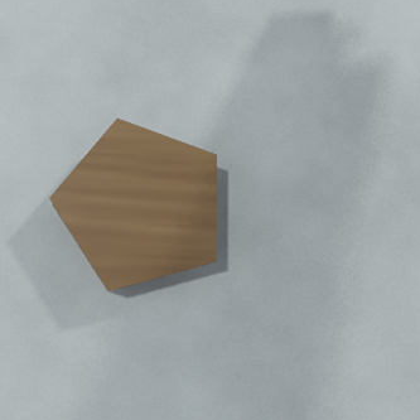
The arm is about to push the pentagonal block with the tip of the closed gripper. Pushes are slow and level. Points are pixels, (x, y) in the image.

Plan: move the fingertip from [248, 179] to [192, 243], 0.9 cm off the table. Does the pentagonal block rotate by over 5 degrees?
Yes
